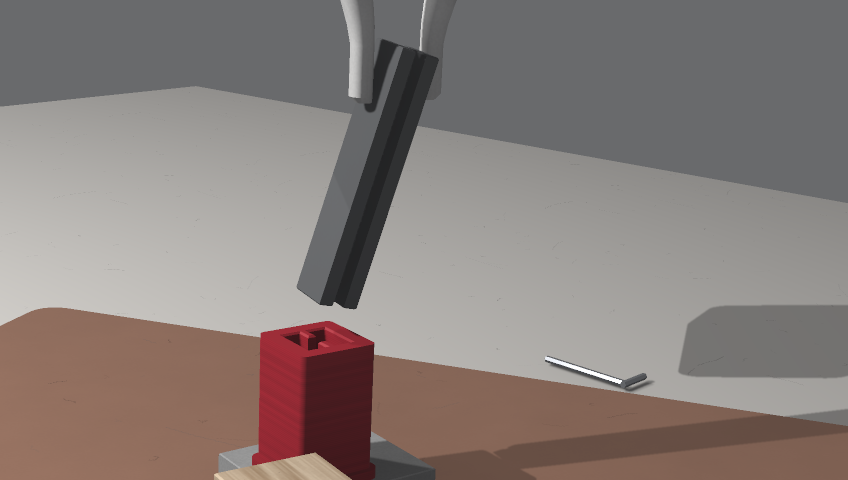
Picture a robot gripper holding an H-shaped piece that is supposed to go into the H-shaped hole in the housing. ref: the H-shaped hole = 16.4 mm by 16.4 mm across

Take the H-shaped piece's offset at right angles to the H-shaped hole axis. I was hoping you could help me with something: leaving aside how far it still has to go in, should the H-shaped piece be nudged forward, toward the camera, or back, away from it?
forward
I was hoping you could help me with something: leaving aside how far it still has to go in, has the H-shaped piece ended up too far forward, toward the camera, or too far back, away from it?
back
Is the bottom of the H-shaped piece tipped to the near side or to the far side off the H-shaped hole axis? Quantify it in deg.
near side, 3°
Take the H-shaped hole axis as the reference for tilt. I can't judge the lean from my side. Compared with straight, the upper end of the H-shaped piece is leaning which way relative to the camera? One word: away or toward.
away
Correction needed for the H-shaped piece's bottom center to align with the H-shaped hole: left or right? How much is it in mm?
left, 2.5 mm
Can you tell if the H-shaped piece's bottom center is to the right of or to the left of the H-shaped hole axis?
right
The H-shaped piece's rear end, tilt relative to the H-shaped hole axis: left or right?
right
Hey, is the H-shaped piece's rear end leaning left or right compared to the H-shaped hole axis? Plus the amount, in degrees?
right, 16°
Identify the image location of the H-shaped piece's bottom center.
(325, 299)
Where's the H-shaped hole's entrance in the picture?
(317, 338)
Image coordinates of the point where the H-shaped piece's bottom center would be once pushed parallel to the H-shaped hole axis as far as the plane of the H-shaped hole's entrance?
(325, 329)
